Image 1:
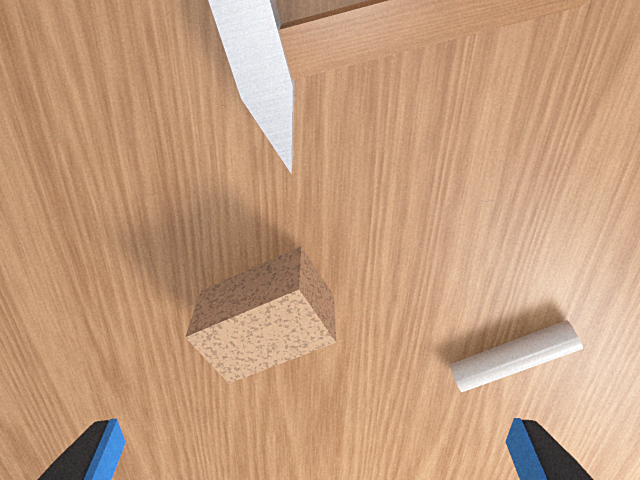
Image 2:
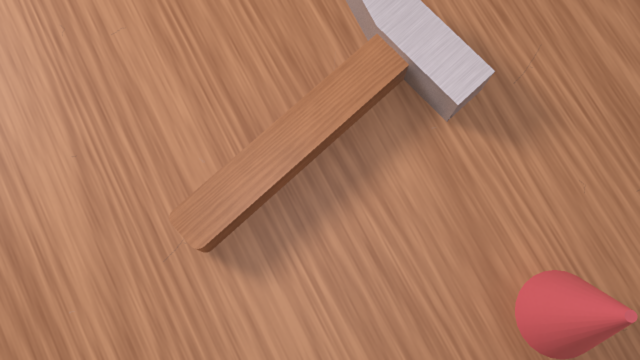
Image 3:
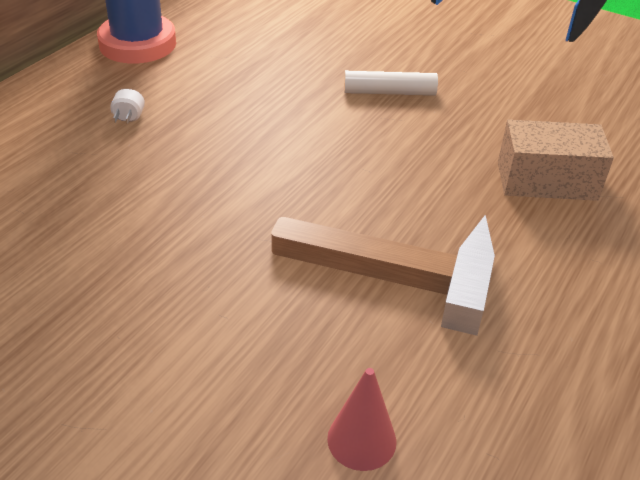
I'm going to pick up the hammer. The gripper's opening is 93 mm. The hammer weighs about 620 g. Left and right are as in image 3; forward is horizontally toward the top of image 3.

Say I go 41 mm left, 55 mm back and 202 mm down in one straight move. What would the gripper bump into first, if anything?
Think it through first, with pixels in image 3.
Path of the gripper's tip: (501, 20) to (417, 280)
Height above the table: 212 mm to 10 mm
After 194 mm, a finger hits the hammer at (481, 279).
Answer: The hammer
